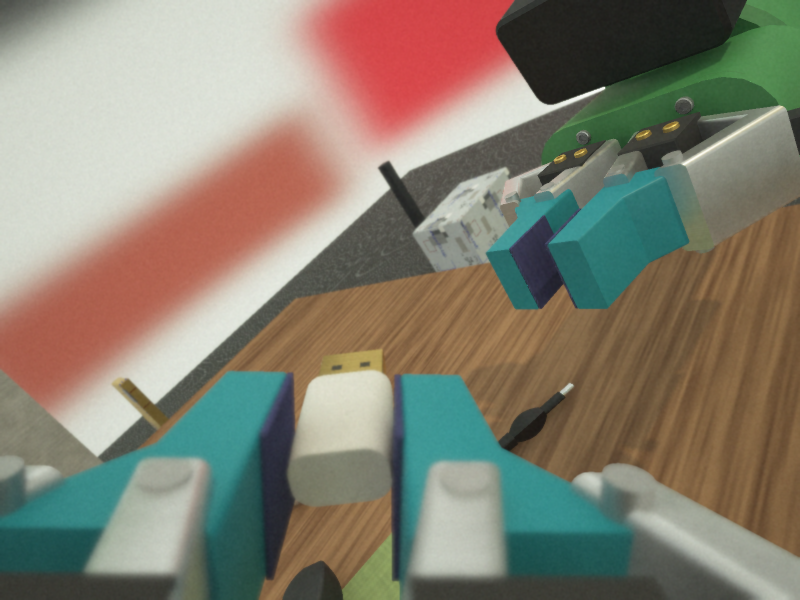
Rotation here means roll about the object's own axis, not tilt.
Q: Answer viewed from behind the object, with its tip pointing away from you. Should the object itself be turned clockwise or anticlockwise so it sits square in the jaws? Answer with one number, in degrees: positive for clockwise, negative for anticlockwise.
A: +9

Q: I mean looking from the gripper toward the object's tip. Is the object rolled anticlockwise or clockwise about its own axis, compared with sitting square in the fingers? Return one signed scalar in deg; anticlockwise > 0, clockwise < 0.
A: +9

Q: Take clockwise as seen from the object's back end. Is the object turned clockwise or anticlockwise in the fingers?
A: Anticlockwise

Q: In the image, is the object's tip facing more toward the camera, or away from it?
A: Away
